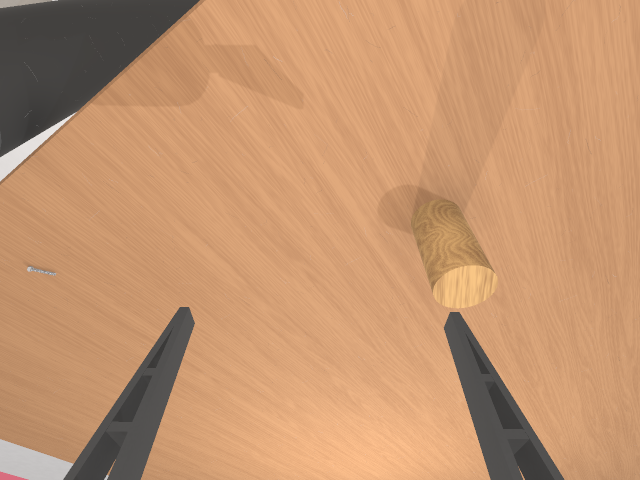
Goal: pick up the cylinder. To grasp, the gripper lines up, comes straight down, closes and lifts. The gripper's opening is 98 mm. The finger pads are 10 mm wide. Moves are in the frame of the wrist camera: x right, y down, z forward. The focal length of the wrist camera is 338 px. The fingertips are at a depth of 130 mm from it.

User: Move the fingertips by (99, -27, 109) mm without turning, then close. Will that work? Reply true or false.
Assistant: false

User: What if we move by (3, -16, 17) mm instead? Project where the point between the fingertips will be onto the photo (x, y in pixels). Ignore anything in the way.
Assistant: (327, 271)

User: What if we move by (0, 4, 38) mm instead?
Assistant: (319, 308)

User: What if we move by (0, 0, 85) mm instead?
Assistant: (319, 286)

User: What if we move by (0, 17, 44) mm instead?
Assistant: (319, 332)

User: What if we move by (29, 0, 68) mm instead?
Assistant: (369, 291)

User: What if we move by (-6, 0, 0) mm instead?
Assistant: (304, 317)

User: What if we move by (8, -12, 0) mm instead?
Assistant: (341, 287)

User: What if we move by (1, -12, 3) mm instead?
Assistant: (321, 286)
